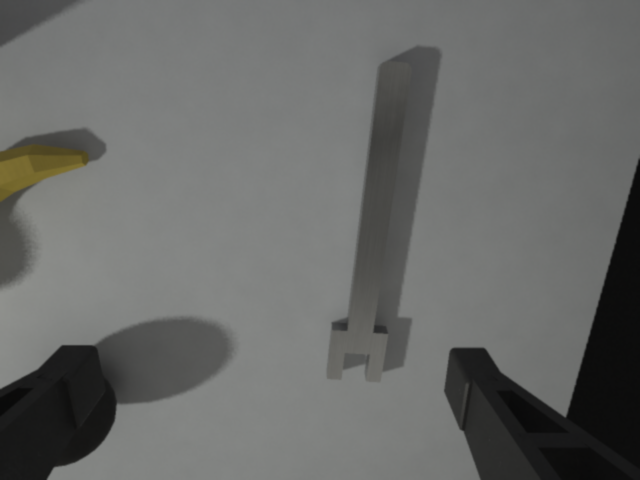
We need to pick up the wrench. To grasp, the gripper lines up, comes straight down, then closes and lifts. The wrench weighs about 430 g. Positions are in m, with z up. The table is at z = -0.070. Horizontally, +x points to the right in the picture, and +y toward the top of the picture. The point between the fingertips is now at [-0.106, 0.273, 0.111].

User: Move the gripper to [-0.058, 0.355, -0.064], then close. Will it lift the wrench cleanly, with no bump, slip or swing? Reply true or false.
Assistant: false
